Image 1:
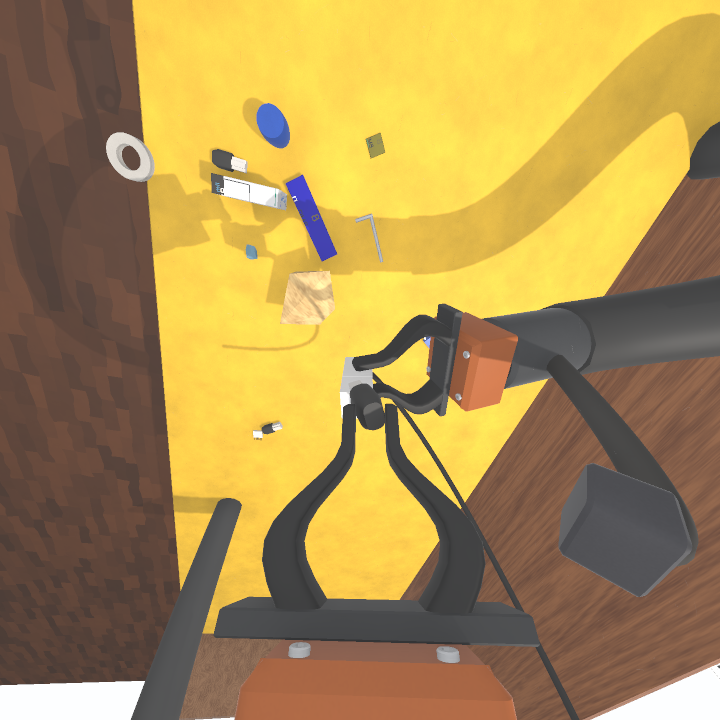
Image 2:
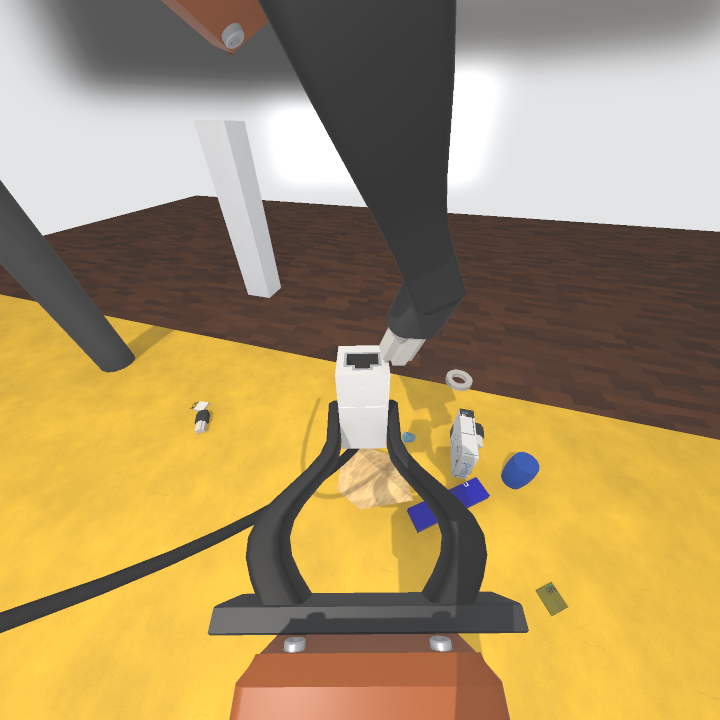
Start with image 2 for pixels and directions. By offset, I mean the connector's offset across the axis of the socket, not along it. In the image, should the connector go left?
Yes
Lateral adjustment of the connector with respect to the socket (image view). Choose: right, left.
Left
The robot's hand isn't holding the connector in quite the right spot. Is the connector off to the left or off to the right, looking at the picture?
It's off to the right.
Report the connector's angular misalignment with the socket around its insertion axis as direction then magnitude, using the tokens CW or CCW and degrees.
CCW 11
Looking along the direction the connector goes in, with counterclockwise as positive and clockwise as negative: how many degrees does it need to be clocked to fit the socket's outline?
-11°
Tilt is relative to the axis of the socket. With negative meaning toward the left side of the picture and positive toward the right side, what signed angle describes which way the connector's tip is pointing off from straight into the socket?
-17°
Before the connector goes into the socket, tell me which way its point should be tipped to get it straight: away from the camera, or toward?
Toward
